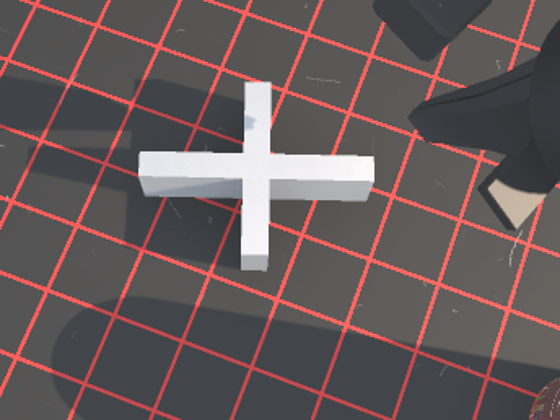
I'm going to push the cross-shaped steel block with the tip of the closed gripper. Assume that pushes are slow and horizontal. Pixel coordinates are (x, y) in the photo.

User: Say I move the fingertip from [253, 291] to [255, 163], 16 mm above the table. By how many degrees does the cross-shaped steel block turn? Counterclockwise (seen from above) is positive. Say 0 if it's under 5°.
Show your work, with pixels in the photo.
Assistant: In the photo, it goes mostly up.
The center of mass is at [256, 176].
The push's line passes through the center of mass.
Pushing up, through the center of mass, slides it with almost no turn.
Answer: 0
